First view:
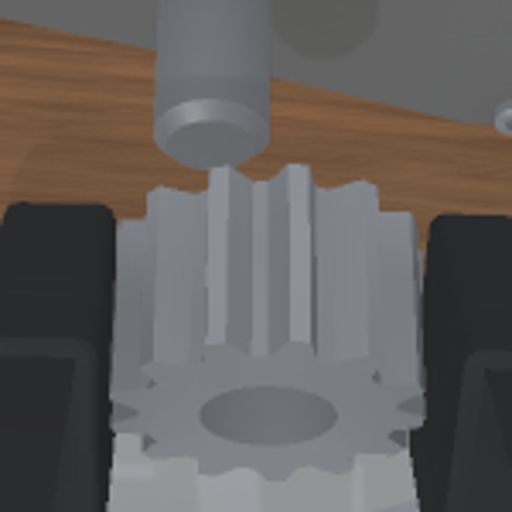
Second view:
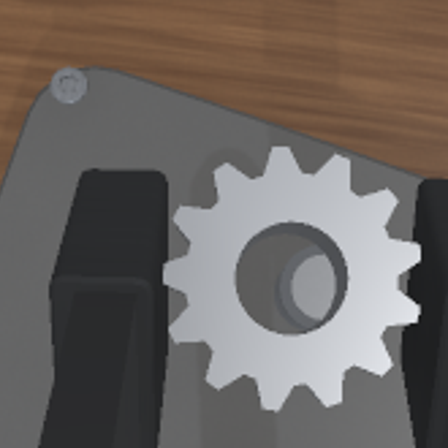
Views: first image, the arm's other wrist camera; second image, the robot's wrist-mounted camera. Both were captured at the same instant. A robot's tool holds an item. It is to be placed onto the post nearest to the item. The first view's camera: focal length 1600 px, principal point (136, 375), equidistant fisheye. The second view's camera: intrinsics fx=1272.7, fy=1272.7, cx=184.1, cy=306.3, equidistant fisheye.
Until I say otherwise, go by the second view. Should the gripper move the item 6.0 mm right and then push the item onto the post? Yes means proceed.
Yes. It's already straight, so go ahead.
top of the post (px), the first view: (211, 146)
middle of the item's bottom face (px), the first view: (268, 249)
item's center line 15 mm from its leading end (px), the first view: (268, 384)
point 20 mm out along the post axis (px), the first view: (207, 314)
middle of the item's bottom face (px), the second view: (285, 284)
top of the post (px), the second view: (324, 287)
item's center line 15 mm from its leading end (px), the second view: (290, 279)
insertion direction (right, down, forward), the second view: [0.04, 0.02, 1.00]
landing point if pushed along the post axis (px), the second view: (281, 287)
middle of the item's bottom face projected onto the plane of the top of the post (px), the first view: (268, 146)
